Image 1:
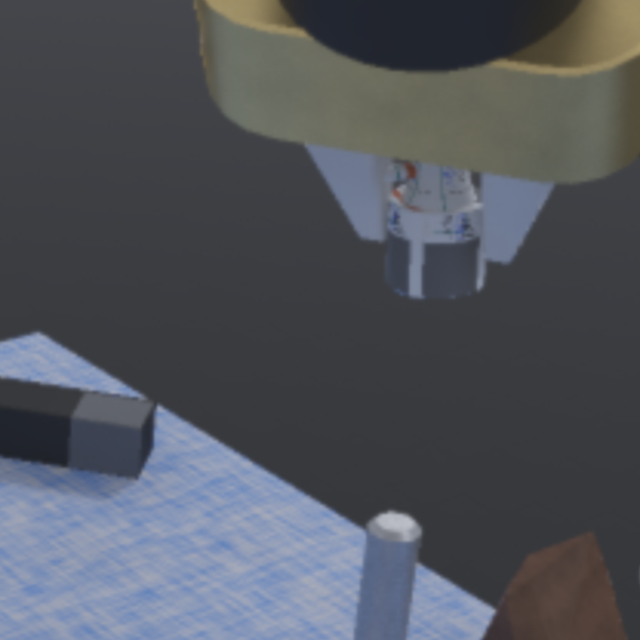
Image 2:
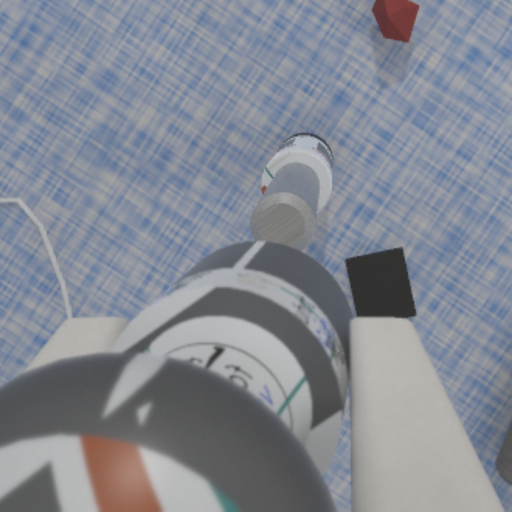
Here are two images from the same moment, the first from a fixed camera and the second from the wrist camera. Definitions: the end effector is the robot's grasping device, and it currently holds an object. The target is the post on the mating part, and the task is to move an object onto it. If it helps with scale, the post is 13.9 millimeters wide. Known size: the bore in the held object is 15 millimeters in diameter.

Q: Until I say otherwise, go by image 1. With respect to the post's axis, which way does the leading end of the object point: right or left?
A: right
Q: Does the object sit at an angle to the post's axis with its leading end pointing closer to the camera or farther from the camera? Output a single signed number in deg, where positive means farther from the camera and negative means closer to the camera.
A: -1.2
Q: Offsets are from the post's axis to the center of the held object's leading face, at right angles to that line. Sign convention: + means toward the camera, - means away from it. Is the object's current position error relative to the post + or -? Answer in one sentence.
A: The error is +.
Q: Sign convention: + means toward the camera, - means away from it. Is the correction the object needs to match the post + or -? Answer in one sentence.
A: The correction is -.
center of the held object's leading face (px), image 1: [434, 281]
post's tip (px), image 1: [395, 522]
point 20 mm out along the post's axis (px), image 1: [404, 452]
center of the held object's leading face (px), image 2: [260, 335]
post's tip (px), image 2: [281, 226]
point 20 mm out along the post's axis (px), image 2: [274, 247]
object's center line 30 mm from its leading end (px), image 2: [195, 449]
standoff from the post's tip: 67.7 mm
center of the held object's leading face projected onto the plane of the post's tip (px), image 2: [291, 228]
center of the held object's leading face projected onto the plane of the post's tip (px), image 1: [402, 524]
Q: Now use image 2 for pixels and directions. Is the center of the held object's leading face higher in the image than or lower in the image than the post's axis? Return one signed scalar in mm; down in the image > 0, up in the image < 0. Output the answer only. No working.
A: 0.5
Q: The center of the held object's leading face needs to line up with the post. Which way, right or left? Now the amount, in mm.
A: left, 1.9 mm
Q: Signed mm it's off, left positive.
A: -1.9 mm
